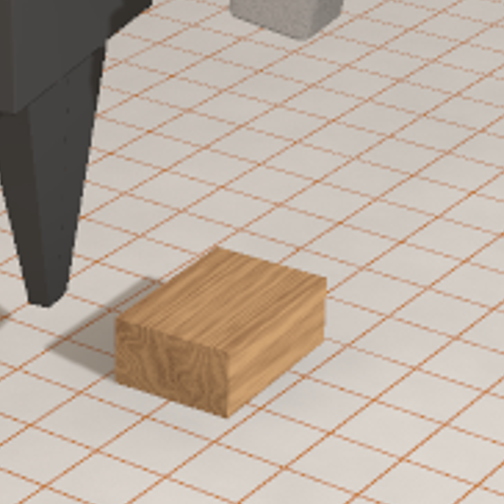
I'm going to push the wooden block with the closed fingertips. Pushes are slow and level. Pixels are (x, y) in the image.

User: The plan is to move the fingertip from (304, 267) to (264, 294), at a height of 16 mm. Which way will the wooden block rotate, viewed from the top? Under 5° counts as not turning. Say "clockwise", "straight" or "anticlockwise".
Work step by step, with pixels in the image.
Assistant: In the image, it goes mostly left.
The center of mass is at (222, 329). Projected to the push's height, it's at (222, 322).
The push's line passes through the center of mass.
Pushing left, through the center of mass, slides it with almost no turn.
Answer: straight
